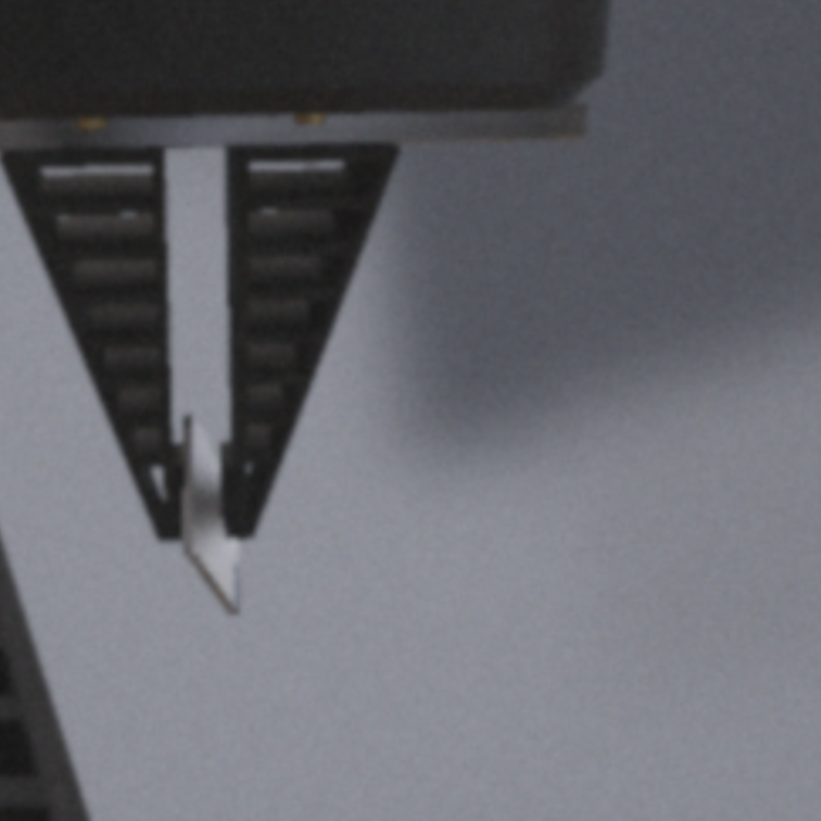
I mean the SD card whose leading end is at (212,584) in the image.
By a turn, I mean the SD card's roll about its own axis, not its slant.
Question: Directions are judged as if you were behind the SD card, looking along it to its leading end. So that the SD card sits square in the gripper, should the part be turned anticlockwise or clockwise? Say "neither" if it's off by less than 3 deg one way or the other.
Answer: Anticlockwise

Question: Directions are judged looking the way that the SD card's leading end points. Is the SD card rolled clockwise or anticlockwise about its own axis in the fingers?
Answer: Clockwise

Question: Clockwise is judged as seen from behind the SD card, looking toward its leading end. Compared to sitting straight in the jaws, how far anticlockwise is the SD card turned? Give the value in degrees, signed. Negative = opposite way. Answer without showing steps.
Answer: -22.3
